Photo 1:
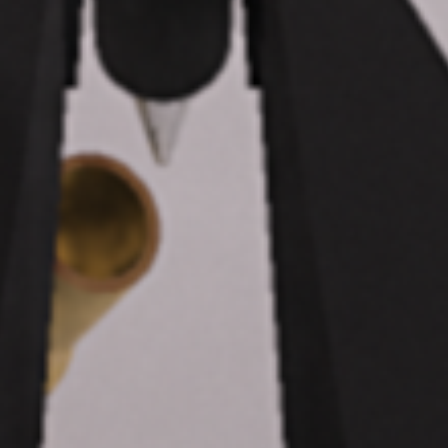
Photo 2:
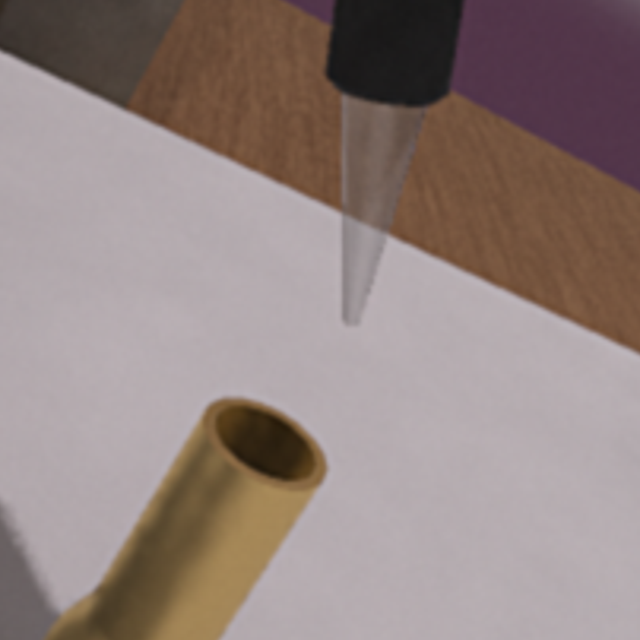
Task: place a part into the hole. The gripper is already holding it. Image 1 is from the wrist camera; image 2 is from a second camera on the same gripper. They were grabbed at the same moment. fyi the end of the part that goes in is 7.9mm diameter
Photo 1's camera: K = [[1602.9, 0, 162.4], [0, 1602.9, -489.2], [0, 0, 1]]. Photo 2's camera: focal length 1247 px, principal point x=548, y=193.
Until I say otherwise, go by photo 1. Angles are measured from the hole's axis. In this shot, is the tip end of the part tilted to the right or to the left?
It's tilted to the right.
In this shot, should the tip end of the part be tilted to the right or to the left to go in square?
It should be tilted to the left.
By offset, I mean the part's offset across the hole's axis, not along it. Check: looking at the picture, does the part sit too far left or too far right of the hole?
Too far right
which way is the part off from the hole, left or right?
right
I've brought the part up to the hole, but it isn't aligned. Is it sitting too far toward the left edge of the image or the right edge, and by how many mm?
The right edge, 0.8 mm
